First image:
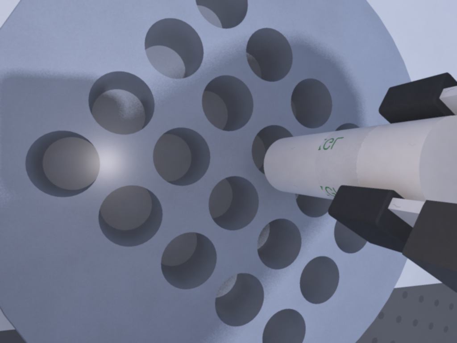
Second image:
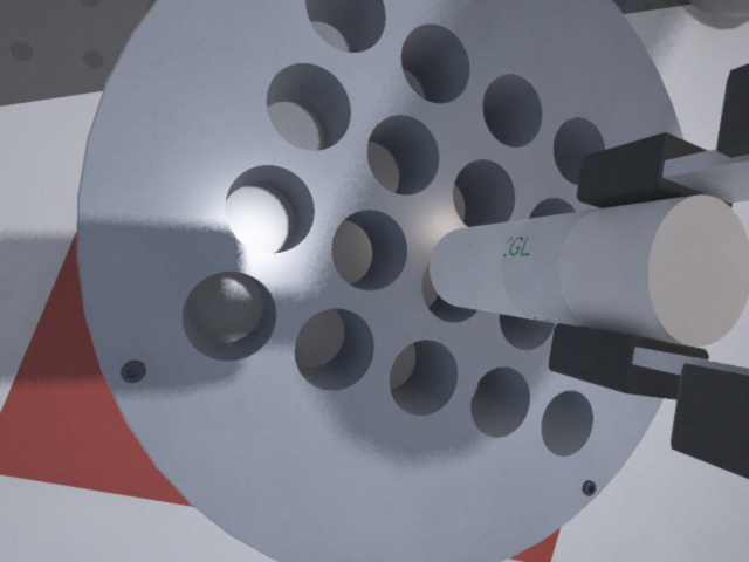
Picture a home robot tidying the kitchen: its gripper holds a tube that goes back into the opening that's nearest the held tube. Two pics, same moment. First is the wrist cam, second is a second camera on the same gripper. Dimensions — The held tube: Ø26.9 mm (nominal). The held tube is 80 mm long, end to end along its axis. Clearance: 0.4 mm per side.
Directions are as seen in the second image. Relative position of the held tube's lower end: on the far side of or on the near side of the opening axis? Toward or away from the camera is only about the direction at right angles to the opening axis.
Near side
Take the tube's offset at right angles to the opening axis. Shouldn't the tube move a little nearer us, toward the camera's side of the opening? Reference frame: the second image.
No
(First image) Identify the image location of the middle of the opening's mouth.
[275, 151]
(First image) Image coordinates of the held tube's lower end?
[286, 164]
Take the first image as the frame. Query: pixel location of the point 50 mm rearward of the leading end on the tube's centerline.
[364, 166]
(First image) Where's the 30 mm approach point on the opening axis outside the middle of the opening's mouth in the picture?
[309, 148]
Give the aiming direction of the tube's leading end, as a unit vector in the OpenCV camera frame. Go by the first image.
[-0.36, -0.03, 0.93]
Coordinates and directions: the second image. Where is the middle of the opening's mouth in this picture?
[455, 285]
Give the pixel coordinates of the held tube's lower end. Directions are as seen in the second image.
[463, 267]
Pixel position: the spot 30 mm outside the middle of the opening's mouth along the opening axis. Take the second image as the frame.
[506, 289]
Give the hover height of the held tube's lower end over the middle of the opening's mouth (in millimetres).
10 mm
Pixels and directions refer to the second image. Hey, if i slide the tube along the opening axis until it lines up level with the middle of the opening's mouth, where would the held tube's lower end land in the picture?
[448, 267]
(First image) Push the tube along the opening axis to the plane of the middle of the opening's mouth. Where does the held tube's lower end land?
[275, 164]
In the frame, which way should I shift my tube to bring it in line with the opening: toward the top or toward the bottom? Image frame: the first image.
top
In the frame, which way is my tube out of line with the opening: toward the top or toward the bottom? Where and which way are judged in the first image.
bottom
